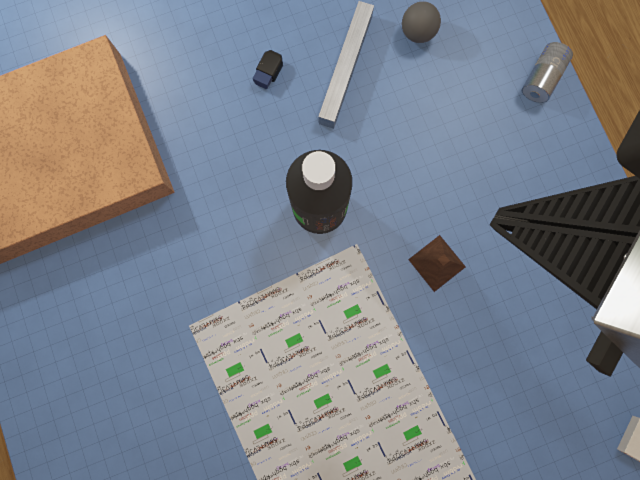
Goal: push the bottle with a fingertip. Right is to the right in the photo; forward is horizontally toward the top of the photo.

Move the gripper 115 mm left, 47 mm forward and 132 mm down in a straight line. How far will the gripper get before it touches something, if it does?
All the way
